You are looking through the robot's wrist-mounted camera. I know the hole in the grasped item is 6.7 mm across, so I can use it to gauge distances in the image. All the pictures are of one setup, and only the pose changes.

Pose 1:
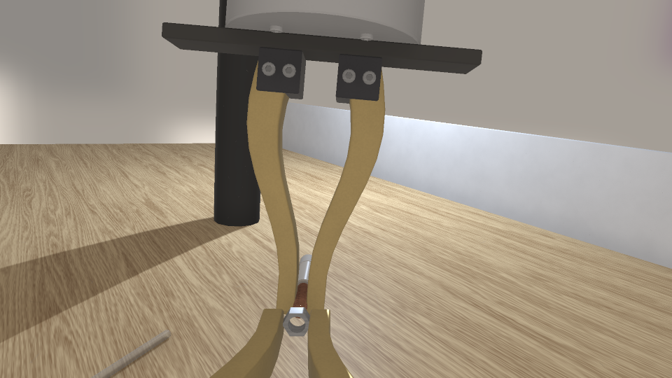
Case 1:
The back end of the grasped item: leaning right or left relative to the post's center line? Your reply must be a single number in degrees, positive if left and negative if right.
0
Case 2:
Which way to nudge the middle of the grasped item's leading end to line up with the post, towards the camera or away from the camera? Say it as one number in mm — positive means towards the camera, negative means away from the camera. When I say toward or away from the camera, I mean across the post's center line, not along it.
0.0
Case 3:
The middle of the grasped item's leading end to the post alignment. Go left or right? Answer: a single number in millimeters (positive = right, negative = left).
0.0
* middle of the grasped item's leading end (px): [297, 318]
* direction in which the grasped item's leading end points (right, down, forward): [0.01, -0.22, 0.98]

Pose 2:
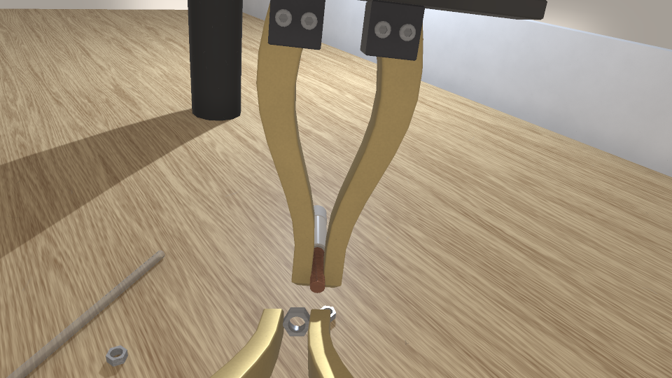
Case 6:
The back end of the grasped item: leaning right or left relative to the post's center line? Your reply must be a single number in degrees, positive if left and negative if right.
4
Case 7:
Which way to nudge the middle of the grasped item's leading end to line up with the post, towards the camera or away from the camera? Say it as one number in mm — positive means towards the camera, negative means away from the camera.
13.9
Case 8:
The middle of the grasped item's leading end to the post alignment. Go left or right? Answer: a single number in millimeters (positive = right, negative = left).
7.3
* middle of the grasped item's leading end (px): [297, 318]
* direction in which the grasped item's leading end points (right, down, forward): [0.01, -0.22, 0.98]
